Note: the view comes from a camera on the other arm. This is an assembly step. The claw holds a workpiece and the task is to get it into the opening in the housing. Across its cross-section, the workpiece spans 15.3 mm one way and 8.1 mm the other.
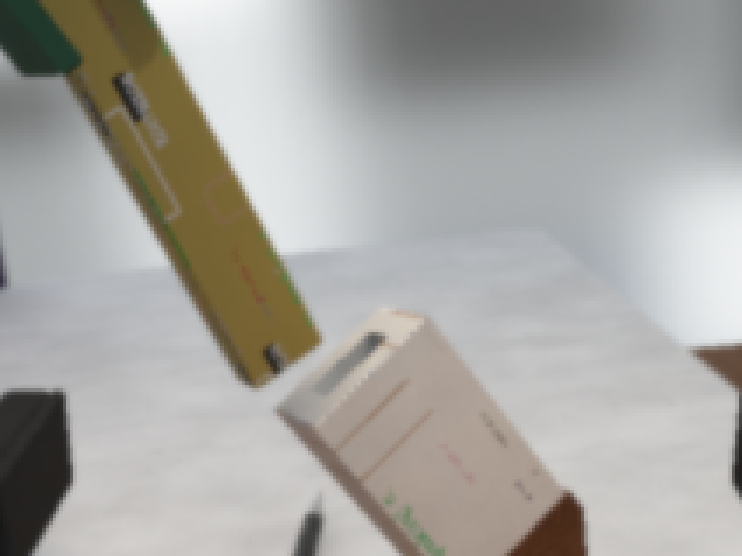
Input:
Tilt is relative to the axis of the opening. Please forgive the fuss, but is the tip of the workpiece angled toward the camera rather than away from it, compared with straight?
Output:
No
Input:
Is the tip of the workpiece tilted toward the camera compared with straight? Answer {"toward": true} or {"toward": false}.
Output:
{"toward": false}
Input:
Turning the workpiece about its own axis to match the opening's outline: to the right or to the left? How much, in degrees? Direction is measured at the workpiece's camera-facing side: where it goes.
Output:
Left, 2°
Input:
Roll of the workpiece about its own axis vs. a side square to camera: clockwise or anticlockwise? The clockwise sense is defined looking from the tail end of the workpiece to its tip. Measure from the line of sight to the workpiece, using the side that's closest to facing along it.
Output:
Anticlockwise
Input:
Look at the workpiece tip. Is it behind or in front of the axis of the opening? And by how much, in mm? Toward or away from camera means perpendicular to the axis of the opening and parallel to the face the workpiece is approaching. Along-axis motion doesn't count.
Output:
In front, 4.0 mm
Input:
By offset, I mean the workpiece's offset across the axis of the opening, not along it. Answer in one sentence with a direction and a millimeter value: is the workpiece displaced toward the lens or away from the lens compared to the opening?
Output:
It is displaced 4.0 mm toward the lens.
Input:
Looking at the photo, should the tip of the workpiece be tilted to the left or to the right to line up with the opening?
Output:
To the right.
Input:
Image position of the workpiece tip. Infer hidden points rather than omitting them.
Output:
(281, 361)
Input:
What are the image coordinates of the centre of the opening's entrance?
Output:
(348, 363)
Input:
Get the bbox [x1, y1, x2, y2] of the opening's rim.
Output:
[307, 331, 389, 397]
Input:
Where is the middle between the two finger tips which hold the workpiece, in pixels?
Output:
(108, 26)
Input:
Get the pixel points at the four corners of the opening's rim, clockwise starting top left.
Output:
(307, 390), (369, 331), (389, 335), (325, 397)
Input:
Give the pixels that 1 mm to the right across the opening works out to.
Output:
5.5
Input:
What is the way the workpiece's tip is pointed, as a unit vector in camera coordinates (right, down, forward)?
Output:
[0.39, 0.77, 0.51]
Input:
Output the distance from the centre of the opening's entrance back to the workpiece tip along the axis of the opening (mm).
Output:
9.8 mm
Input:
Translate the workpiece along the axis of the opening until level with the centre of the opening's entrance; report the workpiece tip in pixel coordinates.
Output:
(315, 401)
